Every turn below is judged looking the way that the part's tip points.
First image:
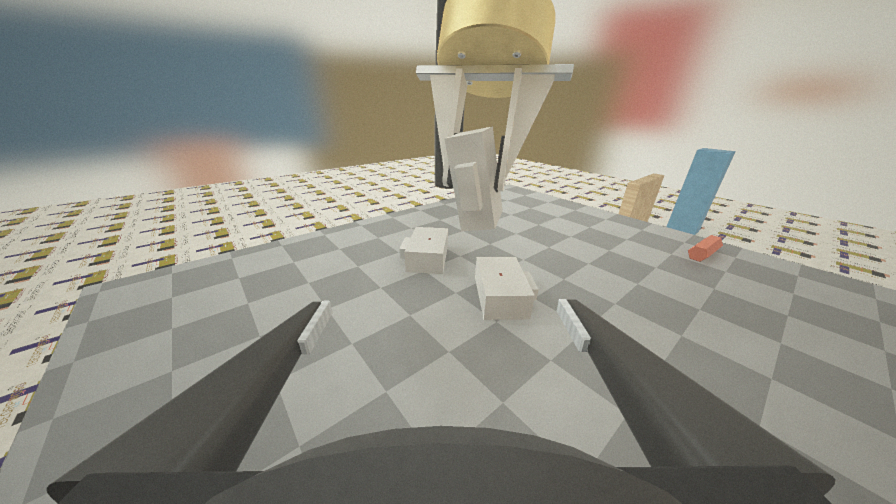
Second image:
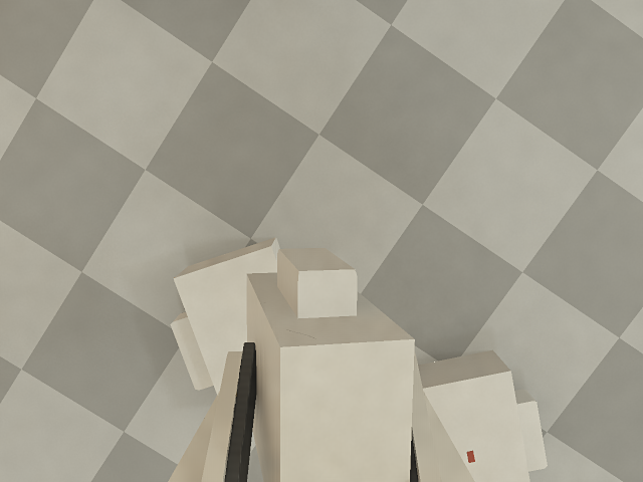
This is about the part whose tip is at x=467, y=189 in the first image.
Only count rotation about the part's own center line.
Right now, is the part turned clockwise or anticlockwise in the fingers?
Clockwise
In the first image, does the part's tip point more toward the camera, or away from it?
Toward
